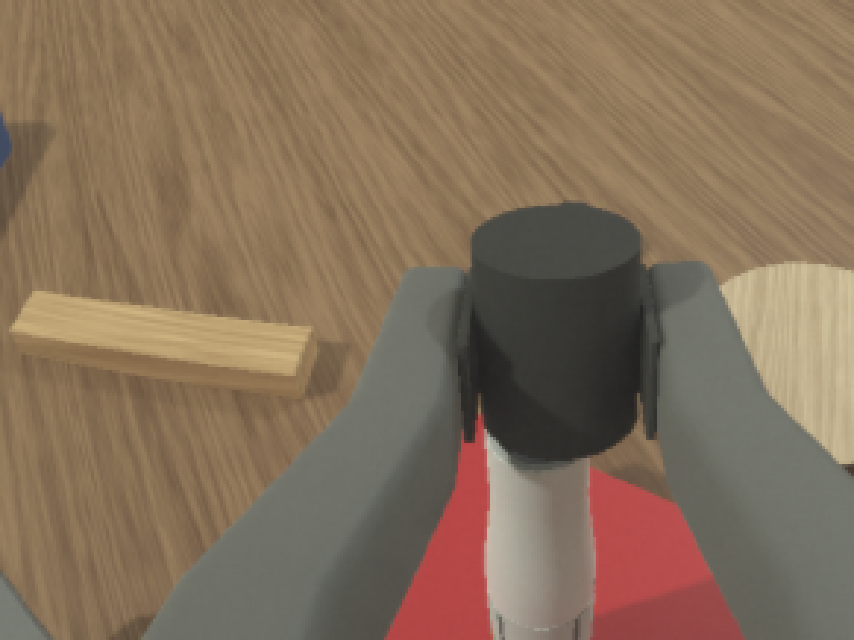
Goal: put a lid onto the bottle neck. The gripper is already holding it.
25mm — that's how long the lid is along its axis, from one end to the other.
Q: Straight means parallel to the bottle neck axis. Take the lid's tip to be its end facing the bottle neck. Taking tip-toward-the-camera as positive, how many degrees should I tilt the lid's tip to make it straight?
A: -17 degrees
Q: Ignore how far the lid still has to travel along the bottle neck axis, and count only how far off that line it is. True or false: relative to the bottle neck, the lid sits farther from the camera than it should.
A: False
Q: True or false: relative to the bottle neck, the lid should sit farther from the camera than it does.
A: True
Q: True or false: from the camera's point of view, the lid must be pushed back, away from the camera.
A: True
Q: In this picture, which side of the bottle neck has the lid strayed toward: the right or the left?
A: It has strayed toward the right.
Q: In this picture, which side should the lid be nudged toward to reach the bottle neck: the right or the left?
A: It should be nudged toward the left.
